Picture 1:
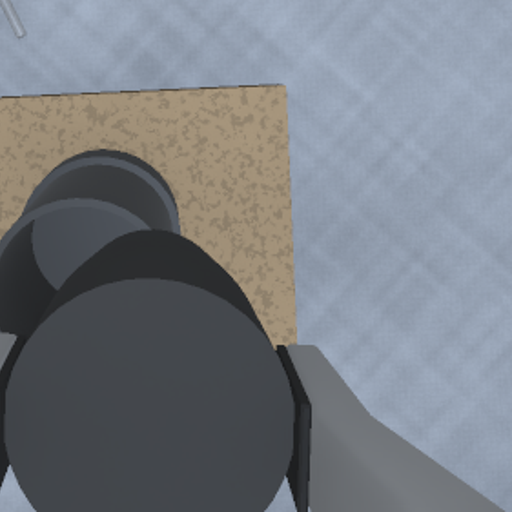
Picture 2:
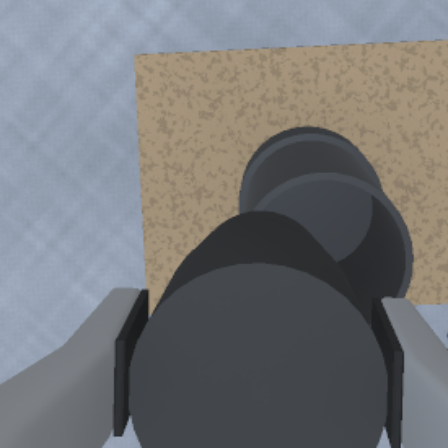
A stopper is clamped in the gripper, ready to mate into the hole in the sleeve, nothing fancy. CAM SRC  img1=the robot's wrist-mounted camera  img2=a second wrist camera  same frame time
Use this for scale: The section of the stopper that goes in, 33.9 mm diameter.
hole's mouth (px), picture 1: [80, 294]
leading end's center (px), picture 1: [151, 302]
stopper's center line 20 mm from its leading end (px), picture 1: [150, 349]
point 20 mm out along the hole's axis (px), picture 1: [66, 337]
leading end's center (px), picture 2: [260, 276]
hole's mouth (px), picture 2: [325, 259]
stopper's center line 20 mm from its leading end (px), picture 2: [259, 321]
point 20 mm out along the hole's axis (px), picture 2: [336, 299]
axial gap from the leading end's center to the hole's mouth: 6.7 mm
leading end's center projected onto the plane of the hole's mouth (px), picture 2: [261, 264]
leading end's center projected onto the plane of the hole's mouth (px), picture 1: [152, 289]
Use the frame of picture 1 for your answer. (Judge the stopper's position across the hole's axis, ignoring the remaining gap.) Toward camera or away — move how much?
3.6 mm away from the camera.
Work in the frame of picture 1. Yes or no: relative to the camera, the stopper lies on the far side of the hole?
No
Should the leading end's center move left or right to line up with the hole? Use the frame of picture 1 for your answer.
left
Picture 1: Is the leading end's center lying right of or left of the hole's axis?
right
